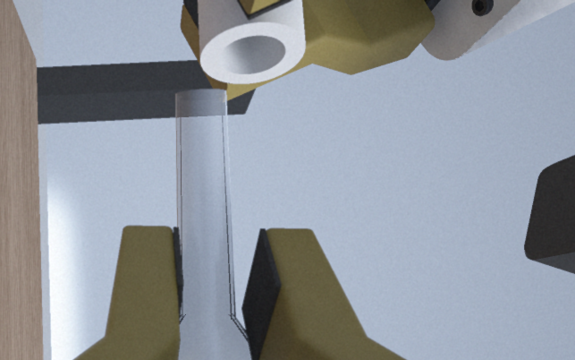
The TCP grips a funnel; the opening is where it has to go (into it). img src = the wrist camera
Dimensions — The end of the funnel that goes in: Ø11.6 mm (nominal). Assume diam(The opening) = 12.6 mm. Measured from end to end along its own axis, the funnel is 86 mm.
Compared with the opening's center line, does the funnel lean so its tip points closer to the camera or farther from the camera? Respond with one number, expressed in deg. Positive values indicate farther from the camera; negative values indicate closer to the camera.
-21.3

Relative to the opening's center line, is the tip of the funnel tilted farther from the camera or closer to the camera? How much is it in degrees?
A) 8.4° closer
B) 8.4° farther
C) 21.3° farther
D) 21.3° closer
D

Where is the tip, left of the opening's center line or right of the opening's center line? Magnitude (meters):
0.010 m left

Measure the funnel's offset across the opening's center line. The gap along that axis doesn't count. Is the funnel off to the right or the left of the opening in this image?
The left

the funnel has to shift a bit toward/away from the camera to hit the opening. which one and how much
away, 5 mm

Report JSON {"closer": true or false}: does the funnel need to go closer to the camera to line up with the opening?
{"closer": false}

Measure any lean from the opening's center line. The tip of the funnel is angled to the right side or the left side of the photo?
It is angled to the right side.
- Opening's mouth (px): (251, 56)
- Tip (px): (200, 93)
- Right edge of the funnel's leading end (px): (226, 91)
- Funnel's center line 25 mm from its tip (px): (204, 229)
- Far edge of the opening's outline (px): (251, 74)
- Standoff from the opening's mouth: 0.009 m
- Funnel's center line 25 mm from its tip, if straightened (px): (206, 225)
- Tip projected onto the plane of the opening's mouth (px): (198, 47)
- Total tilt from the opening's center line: 21.4°
